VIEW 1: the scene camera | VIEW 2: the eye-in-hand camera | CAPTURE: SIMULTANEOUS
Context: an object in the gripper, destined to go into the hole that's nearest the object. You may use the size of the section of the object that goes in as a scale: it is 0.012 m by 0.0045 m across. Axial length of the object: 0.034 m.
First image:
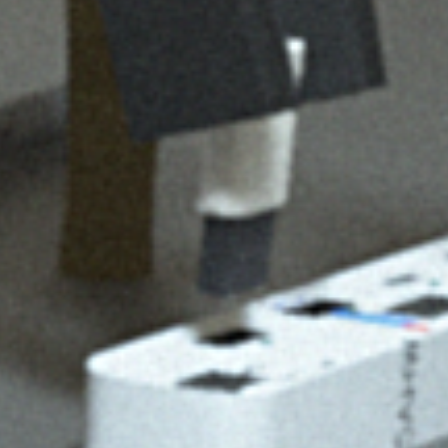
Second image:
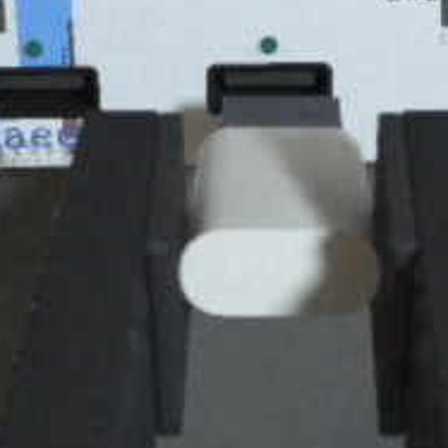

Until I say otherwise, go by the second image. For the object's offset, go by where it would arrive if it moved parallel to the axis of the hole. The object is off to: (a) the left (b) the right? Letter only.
b

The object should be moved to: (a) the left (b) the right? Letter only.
a

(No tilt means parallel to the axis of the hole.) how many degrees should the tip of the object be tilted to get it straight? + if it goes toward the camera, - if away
+2°
